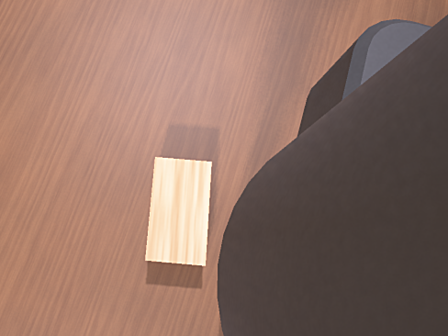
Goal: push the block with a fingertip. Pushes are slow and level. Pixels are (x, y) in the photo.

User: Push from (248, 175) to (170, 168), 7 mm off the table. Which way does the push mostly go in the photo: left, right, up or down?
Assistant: left

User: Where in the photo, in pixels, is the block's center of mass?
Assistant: (178, 211)

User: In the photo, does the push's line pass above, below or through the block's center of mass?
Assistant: Above it

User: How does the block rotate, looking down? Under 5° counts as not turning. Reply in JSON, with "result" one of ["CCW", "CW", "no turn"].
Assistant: {"result": "CCW"}
